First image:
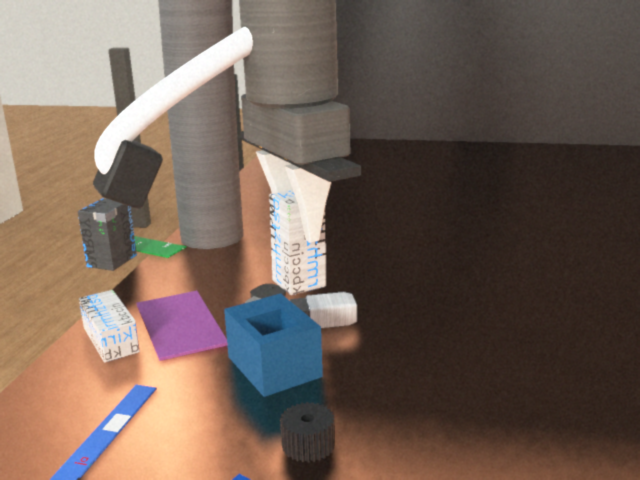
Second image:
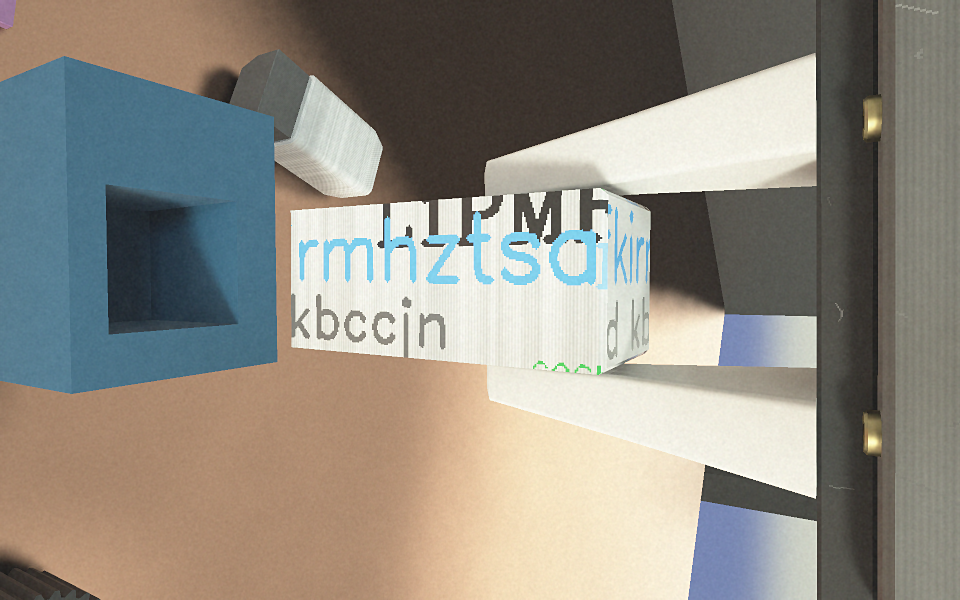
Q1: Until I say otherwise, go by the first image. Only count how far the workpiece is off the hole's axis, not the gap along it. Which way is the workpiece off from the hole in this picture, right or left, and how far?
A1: Right, 18.7 mm
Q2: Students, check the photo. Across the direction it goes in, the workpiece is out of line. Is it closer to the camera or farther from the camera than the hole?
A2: Farther
